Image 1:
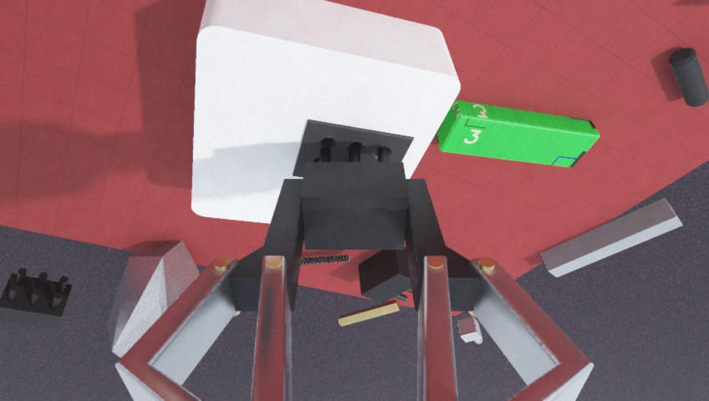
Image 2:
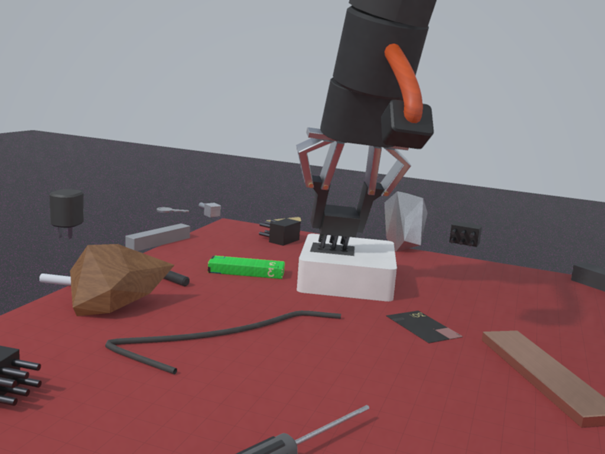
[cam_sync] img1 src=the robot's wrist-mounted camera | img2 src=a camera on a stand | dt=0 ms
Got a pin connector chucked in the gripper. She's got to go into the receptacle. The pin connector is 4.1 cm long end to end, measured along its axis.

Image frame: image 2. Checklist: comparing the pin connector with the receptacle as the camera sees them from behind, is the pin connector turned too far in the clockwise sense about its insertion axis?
No

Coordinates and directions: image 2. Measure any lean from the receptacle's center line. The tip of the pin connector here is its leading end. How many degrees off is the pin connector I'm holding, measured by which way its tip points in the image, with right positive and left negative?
-8°

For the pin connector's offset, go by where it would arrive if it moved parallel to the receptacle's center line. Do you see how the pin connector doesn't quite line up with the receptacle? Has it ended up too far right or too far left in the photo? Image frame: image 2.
It's ended up too far left.

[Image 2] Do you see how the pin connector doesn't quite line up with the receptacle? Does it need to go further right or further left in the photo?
It needs to go further right.

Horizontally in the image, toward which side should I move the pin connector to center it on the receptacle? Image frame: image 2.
The right.

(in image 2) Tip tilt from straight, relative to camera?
13° away from the camera.
